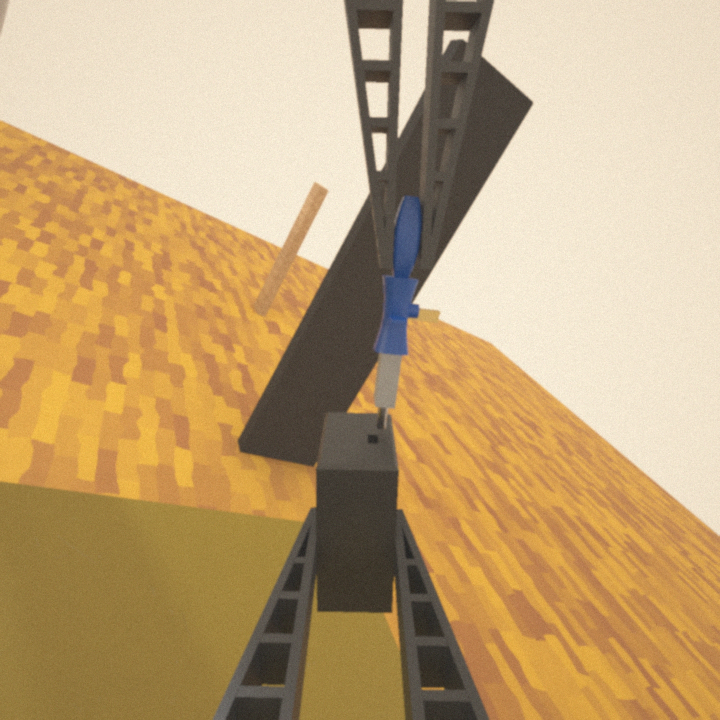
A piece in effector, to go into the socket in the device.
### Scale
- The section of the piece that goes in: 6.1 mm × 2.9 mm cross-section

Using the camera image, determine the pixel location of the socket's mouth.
(372,438)
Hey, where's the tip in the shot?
(380,426)
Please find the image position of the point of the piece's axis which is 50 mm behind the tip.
(401,271)
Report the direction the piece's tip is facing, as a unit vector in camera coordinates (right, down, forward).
[-0.12, 0.97, 0.20]
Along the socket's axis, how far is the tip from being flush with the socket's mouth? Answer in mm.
2.8 mm
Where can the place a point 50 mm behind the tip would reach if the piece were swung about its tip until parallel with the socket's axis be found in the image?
(386,271)
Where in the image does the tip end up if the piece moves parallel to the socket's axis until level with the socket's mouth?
(380,433)
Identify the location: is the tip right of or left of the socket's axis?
right
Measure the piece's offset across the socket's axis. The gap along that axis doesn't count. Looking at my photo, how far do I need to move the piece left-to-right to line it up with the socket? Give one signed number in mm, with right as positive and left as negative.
-2.4 mm
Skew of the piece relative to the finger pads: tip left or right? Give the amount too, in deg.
left, 6°
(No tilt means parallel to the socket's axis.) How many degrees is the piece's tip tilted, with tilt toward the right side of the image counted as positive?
-5°
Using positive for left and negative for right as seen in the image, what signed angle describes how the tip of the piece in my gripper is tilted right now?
5°
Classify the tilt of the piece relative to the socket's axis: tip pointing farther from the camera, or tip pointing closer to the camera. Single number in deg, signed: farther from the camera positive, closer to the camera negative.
-6
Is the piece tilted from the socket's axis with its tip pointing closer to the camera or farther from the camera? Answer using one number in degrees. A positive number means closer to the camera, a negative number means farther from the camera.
+6
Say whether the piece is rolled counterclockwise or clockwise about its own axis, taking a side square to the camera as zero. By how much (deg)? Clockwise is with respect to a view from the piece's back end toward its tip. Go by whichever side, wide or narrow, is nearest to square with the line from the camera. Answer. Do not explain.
counterclockwise, 6°
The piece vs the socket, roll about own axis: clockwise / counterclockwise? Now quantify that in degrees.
counterclockwise, 1°
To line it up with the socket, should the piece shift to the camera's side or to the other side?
the camera's side
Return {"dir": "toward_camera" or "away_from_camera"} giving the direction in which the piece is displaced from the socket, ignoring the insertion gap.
{"dir": "away_from_camera"}
